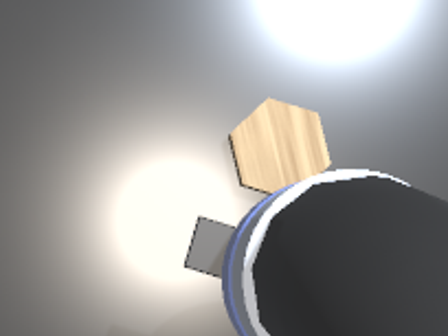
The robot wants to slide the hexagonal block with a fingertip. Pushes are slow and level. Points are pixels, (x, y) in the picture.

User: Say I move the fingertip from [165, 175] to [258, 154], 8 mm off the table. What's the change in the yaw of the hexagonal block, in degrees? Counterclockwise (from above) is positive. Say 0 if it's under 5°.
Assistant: 0

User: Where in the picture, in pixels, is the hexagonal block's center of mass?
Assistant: [278, 149]

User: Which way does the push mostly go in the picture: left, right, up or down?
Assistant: right
